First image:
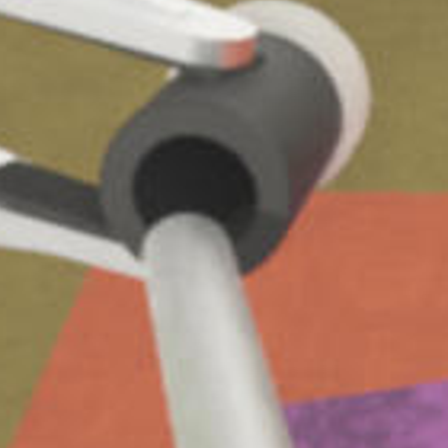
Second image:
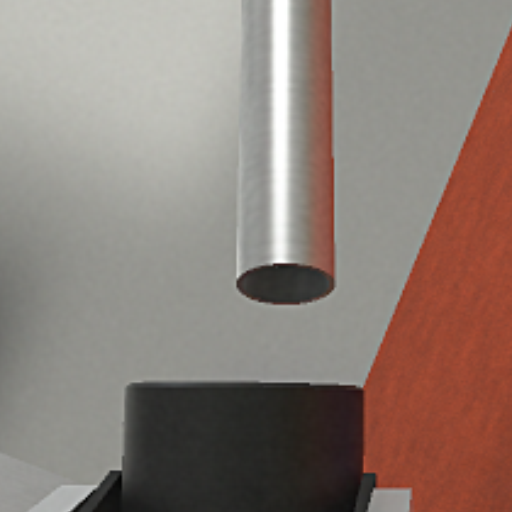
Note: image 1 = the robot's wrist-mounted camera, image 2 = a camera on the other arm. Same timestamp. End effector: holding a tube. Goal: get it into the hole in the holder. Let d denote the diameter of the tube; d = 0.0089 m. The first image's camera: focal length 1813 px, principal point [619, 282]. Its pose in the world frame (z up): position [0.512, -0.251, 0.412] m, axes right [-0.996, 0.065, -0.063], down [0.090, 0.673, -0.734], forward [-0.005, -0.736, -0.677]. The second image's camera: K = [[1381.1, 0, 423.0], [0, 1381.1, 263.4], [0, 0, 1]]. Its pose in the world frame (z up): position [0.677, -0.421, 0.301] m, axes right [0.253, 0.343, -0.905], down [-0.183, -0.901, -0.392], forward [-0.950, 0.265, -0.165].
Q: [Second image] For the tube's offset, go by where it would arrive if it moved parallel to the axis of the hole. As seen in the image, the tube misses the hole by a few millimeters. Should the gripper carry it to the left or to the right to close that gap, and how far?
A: To the left, 3.3 mm

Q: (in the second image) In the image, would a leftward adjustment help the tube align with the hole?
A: Yes

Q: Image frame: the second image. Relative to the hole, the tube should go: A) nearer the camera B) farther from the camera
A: A

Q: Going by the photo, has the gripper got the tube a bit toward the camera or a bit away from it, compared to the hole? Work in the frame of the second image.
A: A bit away from the camera, 1.4 mm.

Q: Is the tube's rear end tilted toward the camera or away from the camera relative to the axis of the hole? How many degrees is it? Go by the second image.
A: away, 19.3°

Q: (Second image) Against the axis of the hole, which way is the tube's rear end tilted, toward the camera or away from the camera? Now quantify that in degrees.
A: away, 19.3°
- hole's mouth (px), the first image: [195, 195]
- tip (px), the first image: [186, 255]
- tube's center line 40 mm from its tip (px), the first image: [227, 420]
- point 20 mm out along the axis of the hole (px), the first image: [142, 262]
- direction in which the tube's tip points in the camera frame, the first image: [-0.30, -0.36, 0.89]
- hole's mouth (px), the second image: [246, 385]
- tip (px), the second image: [285, 284]
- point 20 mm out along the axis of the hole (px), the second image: [252, 162]
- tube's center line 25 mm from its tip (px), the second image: [286, 53]
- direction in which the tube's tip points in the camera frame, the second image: [0.04, 0.90, -0.43]
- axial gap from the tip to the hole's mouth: 9.1 mm
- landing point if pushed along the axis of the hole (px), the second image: [283, 386]
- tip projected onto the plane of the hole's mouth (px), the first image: [208, 225]
